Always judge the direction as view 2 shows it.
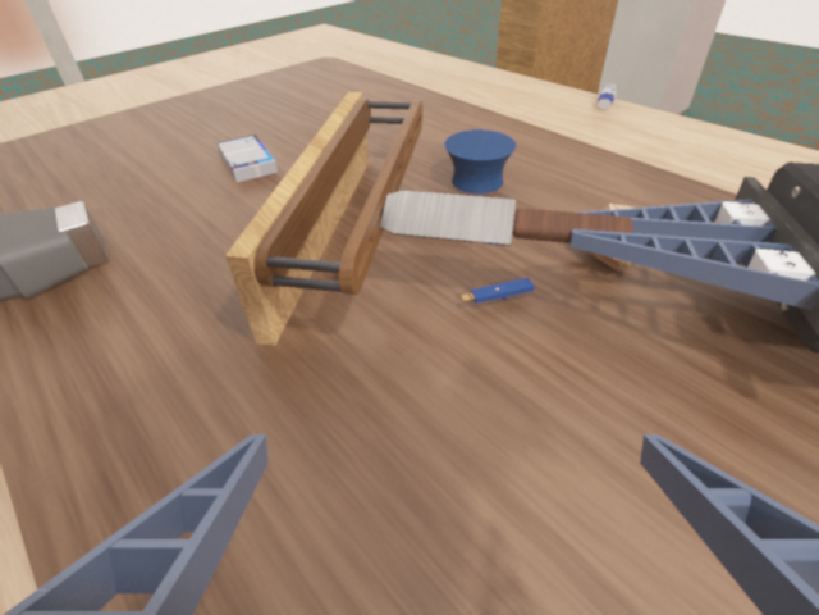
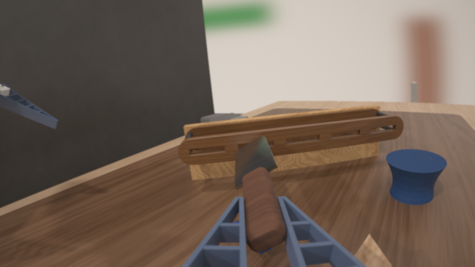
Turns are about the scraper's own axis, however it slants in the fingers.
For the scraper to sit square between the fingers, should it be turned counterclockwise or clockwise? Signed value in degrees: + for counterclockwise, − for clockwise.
-32
